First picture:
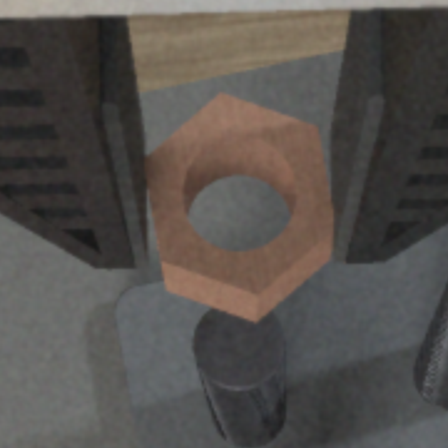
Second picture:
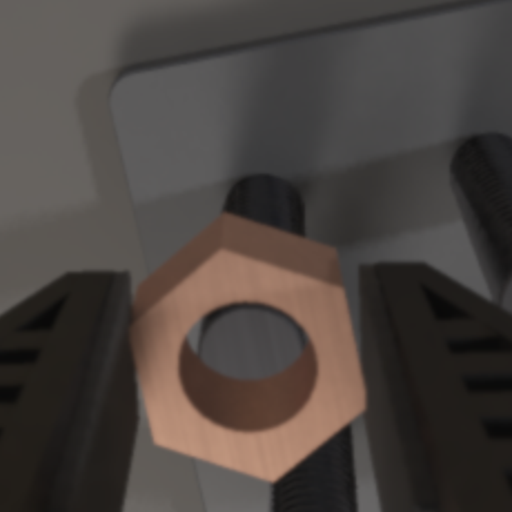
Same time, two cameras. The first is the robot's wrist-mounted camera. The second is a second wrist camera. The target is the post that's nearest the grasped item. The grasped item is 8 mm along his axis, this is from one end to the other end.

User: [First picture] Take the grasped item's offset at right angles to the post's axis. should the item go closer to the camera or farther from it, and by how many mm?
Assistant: closer to the camera, 8.3 mm
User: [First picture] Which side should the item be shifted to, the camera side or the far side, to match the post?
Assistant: The camera side, 8.3 mm.
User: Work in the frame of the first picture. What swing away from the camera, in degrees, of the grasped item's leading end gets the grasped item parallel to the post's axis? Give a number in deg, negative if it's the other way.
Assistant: 1.3
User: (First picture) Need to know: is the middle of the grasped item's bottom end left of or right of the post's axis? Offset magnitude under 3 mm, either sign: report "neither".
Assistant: neither
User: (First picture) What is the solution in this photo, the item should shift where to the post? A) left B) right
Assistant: A
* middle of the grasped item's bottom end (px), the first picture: (239, 228)
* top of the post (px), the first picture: (239, 343)
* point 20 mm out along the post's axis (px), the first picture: (230, 287)
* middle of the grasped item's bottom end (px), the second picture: (247, 319)
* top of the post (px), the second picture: (251, 356)
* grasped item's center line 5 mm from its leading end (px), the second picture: (247, 346)
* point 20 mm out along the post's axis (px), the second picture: (240, 482)
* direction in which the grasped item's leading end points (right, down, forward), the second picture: [0.06, -0.17, 0.98]
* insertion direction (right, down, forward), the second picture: [0.10, -0.20, 0.98]
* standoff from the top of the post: 10.3 mm
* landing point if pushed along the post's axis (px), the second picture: (252, 268)
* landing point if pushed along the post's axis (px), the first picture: (242, 262)
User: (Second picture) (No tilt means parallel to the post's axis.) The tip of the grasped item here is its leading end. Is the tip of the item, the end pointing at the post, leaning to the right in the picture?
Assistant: No
